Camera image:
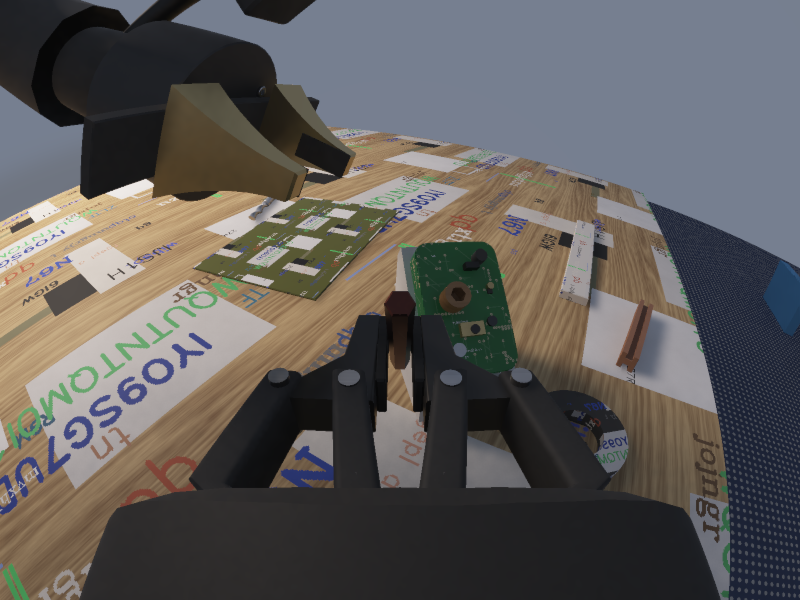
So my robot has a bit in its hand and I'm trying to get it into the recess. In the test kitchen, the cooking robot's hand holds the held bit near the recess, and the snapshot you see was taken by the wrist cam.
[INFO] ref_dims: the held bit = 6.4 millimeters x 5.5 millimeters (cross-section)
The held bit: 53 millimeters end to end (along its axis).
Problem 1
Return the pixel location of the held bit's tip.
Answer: (400, 361)
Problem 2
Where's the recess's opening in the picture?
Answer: (458, 294)
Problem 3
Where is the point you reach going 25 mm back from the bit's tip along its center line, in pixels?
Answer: (400, 340)
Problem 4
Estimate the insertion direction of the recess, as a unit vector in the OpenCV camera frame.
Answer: [-0.19, 0.30, 0.93]
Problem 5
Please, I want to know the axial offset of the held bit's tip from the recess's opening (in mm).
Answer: 16.3 mm
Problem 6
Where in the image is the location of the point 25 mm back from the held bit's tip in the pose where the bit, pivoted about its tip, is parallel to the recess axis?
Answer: (418, 347)
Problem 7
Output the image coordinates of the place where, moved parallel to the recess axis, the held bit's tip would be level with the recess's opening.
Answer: (391, 367)
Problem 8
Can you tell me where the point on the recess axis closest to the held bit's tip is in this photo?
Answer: (473, 280)
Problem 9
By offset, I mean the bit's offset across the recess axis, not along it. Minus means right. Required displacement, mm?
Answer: -27.7 mm
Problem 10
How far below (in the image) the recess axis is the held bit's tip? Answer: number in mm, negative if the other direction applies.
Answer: 30.7
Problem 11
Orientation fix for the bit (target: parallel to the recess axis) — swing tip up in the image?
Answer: Yes
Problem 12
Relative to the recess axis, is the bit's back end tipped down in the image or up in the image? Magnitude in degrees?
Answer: Up, 4°
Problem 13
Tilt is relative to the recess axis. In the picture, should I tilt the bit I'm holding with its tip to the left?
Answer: Yes
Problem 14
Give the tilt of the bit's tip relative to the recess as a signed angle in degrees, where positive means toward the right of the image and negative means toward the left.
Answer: +11°
